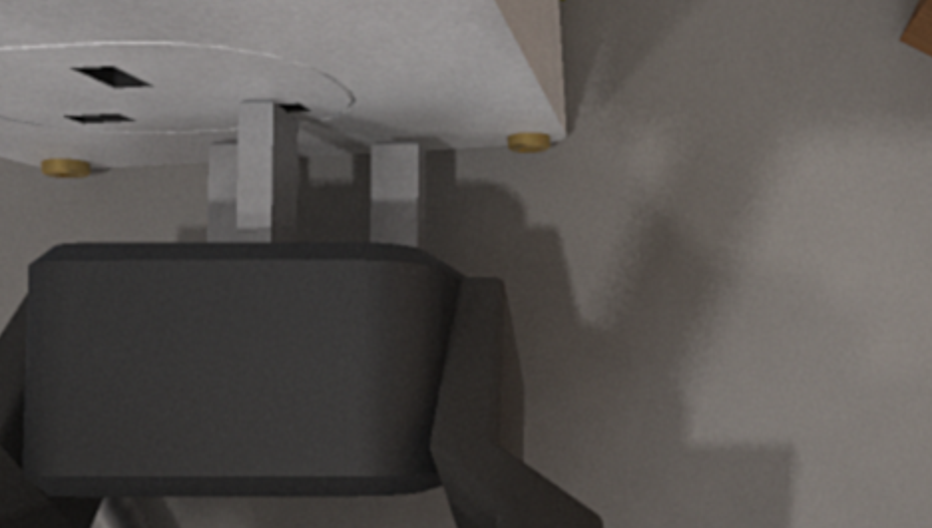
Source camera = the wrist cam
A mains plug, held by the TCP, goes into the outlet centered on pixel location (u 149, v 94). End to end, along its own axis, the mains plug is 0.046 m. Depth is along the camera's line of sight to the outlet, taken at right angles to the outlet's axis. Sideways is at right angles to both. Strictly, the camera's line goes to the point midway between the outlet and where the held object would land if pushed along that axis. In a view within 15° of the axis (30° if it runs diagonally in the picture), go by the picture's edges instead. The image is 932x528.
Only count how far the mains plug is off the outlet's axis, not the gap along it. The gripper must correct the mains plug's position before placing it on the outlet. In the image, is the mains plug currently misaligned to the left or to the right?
To the right
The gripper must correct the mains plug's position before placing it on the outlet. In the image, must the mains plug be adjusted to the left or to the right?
To the left
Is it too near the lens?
No
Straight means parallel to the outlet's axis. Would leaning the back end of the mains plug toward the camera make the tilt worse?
Yes
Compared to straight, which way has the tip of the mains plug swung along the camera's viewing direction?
Away from the camera
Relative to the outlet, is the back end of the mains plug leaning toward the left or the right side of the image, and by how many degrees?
Toward the left side, 4 degrees
